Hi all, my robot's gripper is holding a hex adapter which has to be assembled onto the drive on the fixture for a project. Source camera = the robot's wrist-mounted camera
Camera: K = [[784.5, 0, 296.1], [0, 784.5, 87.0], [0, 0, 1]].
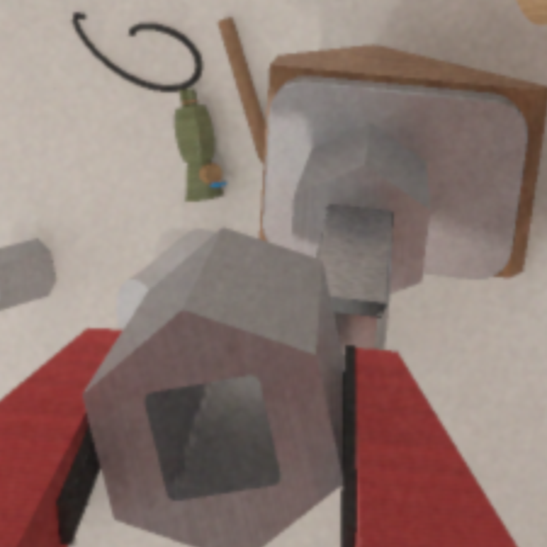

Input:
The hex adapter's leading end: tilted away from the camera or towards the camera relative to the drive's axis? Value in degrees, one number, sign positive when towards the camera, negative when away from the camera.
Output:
-6.6
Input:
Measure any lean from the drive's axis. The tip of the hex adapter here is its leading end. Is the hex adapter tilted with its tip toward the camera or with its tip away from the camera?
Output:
It's tilted 6.6° with its tip away from the camera.
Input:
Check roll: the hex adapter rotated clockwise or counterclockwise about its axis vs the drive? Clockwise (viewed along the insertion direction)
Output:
Counterclockwise
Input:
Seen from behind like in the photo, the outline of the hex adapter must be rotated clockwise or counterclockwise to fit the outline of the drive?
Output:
clockwise
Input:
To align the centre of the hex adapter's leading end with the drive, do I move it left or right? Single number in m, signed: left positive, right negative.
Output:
-0.0146
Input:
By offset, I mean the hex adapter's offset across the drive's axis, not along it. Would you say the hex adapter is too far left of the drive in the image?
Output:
Yes
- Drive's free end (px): (342, 342)
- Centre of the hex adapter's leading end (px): (245, 324)
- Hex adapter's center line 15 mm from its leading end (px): (231, 374)
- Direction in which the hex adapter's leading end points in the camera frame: [0.06, -0.13, 0.99]
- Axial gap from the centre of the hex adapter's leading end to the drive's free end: 0.0026 m
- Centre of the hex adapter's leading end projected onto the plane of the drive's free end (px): (248, 315)
